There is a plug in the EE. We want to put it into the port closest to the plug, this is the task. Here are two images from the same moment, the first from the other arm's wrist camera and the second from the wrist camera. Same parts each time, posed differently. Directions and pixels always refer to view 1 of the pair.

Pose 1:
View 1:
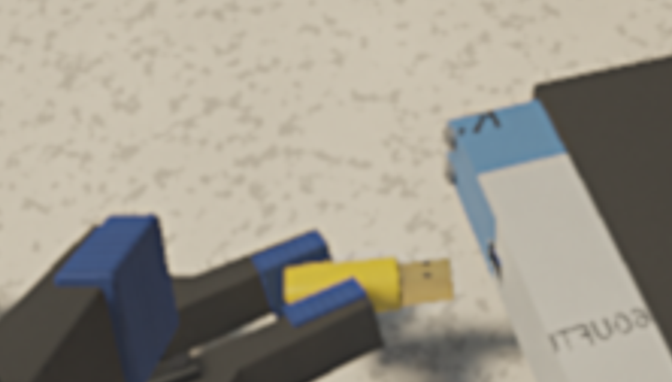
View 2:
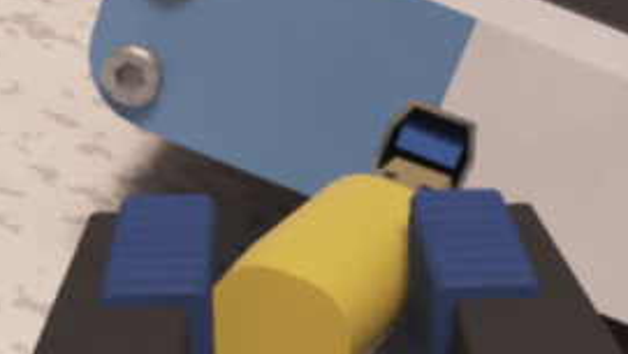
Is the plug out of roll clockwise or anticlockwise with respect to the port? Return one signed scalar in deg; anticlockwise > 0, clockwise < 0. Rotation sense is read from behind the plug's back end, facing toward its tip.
+5.3

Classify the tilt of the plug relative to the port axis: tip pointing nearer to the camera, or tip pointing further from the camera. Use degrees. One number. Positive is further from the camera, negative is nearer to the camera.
-7.2

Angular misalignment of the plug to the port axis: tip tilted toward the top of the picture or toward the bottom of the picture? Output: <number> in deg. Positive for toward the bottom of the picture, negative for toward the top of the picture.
+9.2

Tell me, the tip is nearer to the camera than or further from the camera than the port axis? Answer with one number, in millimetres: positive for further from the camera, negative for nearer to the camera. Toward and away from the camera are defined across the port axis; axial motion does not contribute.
+2
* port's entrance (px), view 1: (495, 260)

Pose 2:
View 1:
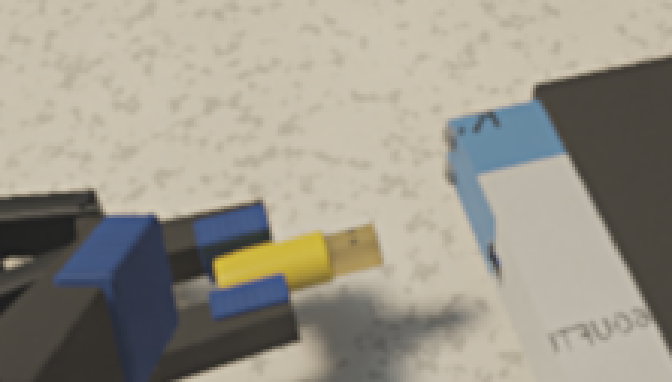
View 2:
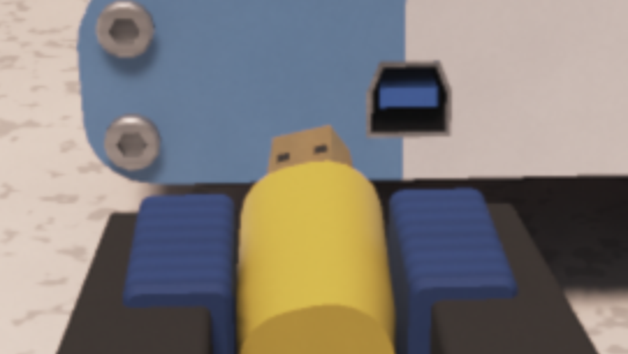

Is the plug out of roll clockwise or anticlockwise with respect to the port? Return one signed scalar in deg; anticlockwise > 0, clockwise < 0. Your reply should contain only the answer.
+12.9

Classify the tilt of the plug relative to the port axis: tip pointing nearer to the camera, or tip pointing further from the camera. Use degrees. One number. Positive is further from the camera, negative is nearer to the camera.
-2.4

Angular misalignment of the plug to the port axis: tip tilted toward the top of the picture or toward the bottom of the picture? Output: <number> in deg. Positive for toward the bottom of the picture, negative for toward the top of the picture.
-0.1

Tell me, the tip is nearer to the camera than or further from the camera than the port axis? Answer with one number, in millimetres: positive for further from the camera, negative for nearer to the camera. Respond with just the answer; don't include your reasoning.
+5
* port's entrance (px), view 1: (495, 260)
